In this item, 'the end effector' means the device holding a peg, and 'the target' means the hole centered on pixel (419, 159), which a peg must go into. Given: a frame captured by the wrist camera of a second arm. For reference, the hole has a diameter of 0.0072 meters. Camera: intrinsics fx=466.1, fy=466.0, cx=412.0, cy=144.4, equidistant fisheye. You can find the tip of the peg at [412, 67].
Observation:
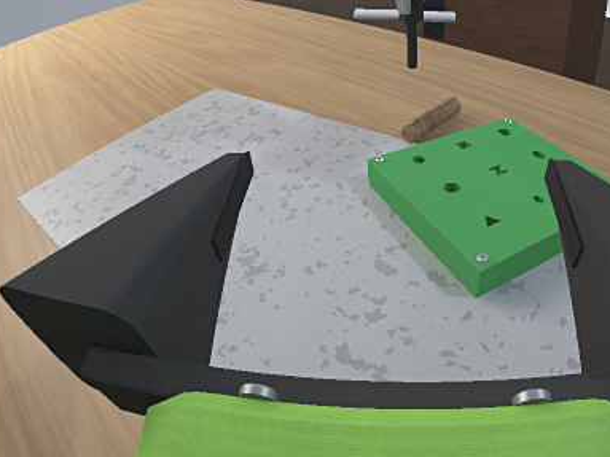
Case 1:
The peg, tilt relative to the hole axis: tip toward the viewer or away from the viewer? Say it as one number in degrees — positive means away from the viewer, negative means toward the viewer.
+5
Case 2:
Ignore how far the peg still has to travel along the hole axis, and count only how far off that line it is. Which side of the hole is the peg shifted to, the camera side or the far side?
The far side, 32.3 mm.
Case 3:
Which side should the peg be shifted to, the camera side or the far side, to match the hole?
The camera side, 32.3 mm.
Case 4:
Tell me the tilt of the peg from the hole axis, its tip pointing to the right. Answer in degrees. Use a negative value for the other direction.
+2
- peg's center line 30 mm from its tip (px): [411, 20]
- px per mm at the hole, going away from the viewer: 0.9
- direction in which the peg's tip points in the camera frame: [0.02, 0.82, 0.57]
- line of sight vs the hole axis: 58°
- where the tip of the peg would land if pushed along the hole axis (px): [411, 132]
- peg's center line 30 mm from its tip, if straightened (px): [413, 19]
